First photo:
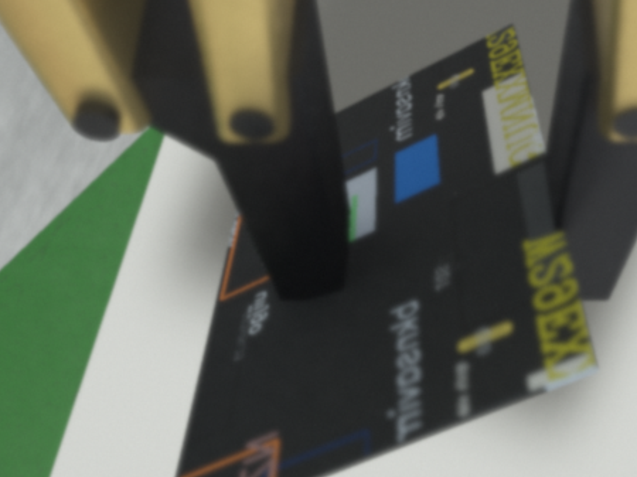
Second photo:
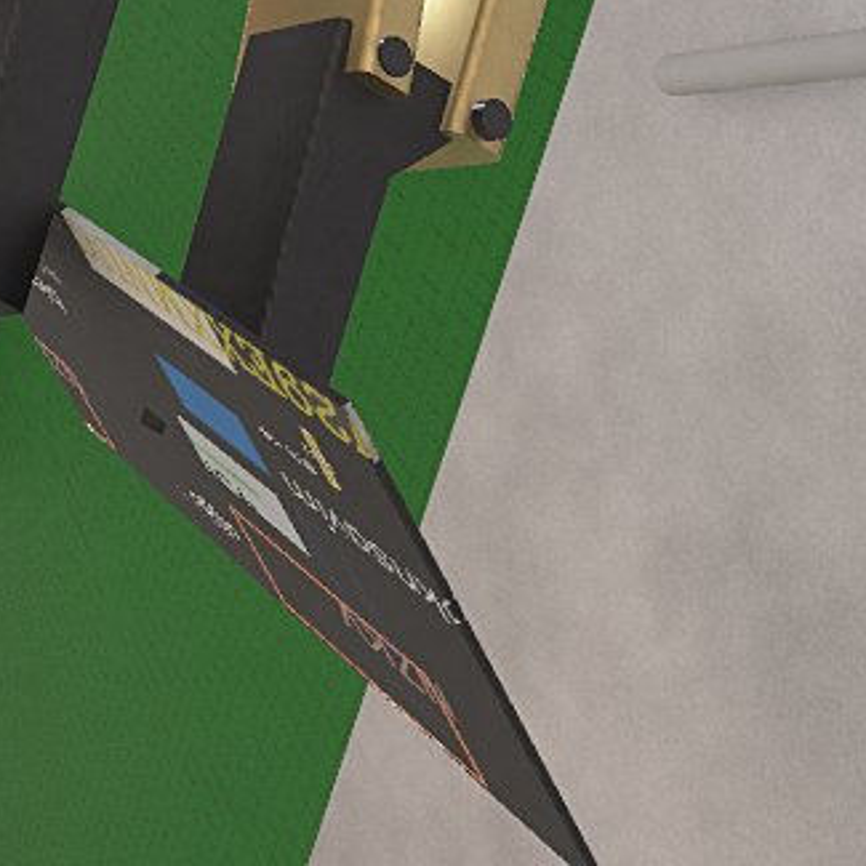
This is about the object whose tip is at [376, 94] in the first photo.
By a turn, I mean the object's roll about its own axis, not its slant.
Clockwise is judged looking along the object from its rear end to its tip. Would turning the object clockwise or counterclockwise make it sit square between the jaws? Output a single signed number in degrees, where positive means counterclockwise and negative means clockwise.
-27.4
